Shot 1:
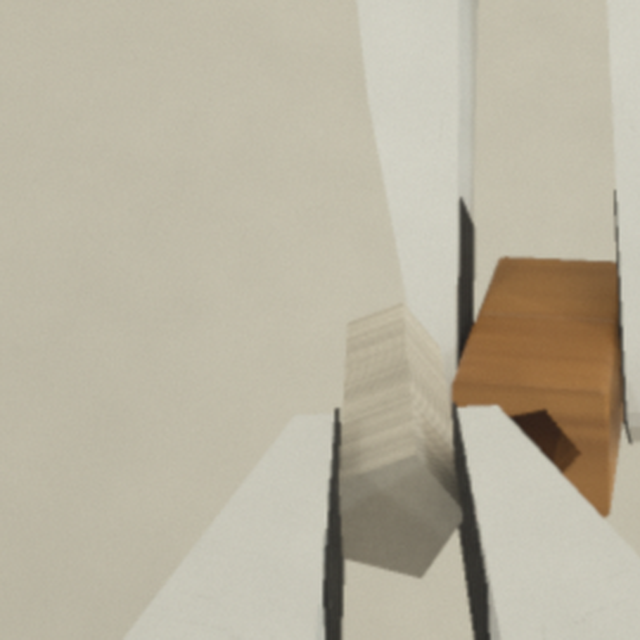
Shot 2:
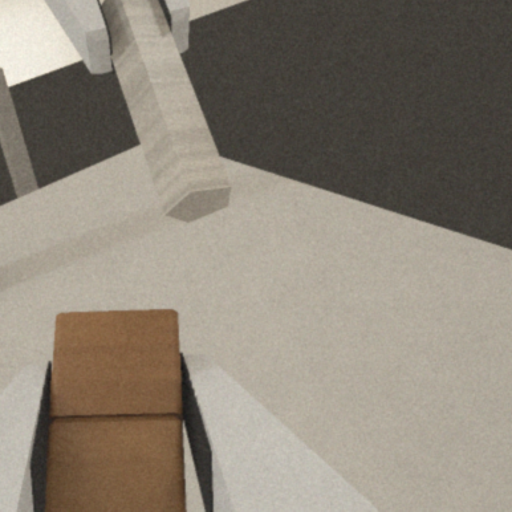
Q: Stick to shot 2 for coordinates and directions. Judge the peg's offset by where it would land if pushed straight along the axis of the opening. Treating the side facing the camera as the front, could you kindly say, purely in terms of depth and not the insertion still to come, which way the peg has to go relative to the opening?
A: Toward the back
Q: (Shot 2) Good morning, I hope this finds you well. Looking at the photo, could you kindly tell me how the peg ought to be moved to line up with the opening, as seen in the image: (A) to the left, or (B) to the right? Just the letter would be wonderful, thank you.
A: A
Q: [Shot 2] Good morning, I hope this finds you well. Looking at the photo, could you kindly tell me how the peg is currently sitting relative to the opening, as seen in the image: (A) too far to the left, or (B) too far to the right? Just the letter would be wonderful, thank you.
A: B
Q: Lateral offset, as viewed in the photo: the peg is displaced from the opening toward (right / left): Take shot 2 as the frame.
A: Right
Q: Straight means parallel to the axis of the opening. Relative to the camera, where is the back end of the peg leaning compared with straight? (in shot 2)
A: Toward the camera
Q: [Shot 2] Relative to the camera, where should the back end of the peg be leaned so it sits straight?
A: Away from the camera
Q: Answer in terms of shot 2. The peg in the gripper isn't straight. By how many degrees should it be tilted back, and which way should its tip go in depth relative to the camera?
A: 10°, tip toward the camera
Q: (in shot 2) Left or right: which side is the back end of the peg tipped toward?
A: Left
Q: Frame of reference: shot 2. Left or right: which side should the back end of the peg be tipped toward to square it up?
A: Right
